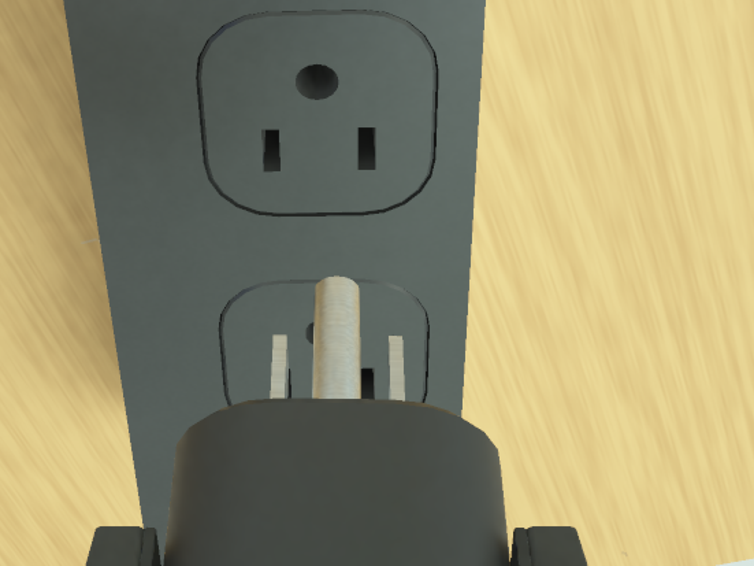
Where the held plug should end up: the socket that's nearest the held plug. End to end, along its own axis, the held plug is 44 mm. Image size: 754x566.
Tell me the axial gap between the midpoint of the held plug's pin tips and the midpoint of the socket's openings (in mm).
35.7 mm

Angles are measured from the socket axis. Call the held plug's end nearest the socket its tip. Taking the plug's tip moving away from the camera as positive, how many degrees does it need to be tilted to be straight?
7°

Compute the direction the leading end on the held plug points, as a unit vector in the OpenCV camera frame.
[0.05, -0.67, 0.75]

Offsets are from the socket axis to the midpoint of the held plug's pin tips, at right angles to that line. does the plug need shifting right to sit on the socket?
no

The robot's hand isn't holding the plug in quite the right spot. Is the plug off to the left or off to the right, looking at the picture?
It's off to the right.

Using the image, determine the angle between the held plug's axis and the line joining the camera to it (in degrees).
52 degrees

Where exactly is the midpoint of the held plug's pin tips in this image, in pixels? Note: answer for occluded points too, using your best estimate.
(337, 321)

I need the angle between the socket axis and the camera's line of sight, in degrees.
37 degrees

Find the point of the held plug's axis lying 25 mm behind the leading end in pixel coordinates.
(336, 532)

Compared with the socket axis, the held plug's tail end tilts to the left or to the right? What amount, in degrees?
Left, 1 degree

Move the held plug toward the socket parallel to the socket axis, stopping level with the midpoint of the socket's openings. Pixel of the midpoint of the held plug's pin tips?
(333, 124)

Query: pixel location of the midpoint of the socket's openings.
(317, 118)

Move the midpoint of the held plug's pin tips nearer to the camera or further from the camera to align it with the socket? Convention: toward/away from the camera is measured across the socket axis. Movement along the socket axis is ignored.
Nearer

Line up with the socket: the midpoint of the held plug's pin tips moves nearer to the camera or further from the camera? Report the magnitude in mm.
Nearer, 1.0 mm
